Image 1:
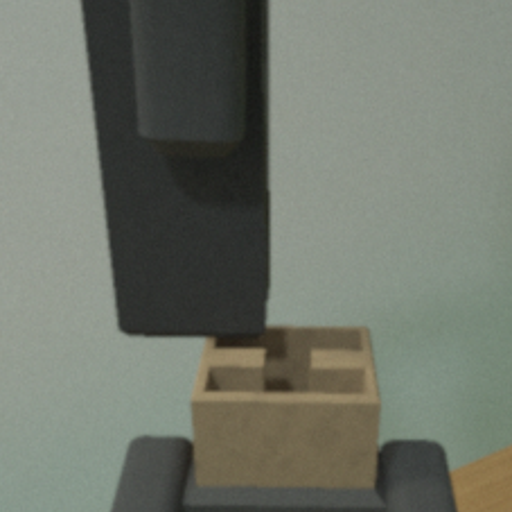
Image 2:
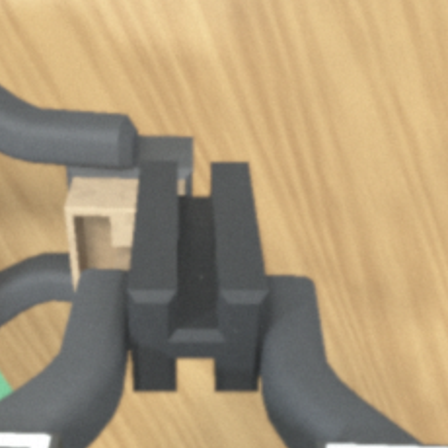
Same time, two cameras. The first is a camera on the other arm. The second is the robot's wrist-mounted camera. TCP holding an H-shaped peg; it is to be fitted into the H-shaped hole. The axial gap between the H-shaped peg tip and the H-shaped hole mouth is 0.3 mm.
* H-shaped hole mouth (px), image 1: (287, 358)
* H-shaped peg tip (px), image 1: (200, 315)
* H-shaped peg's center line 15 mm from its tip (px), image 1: (193, 189)
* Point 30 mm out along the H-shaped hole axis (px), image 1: (290, 58)
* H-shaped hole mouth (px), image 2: (126, 259)
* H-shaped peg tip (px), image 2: (193, 205)
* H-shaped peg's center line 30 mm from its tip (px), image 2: (196, 316)
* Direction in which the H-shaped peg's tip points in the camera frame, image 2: [-0.03, -0.65, 0.76]
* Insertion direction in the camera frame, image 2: [-0.01, -0.65, 0.76]
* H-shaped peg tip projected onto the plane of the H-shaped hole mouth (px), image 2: (193, 204)
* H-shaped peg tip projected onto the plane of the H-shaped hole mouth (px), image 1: (200, 317)
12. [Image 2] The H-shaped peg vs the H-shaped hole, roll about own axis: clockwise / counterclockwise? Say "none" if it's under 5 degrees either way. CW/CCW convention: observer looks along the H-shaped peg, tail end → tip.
none
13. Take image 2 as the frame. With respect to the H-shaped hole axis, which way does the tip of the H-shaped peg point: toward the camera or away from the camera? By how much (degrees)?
0 degrees
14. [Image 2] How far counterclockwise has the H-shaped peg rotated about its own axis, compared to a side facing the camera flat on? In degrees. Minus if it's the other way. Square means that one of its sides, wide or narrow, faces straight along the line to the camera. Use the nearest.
-2
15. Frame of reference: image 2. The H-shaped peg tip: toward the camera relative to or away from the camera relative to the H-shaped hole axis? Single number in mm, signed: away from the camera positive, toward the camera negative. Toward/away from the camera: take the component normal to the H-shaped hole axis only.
-12.3
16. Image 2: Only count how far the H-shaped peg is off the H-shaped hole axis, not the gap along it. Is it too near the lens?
Yes
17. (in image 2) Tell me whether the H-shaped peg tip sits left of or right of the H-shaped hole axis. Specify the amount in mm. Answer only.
Right, 10.7 mm
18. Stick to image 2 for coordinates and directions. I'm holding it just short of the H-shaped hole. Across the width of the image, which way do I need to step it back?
To the left.
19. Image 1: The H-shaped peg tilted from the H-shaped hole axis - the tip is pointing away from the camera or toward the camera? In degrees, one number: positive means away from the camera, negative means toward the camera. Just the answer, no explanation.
-1
